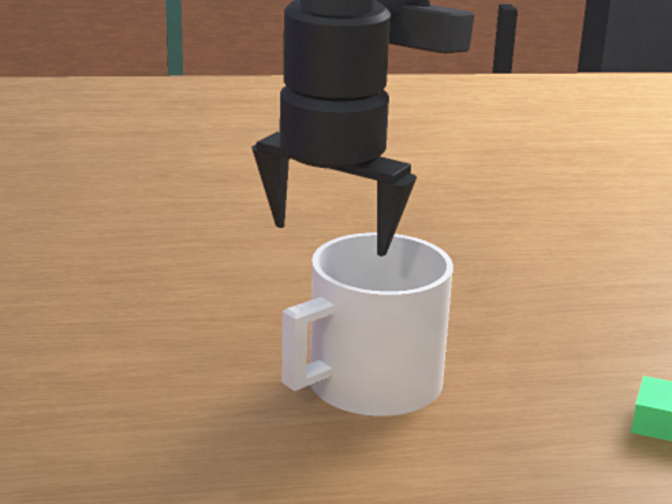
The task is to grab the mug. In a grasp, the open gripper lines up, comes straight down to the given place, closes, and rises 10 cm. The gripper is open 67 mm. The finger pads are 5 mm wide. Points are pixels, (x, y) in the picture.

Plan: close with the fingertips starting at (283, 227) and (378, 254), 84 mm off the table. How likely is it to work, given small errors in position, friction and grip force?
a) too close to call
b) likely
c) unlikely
c
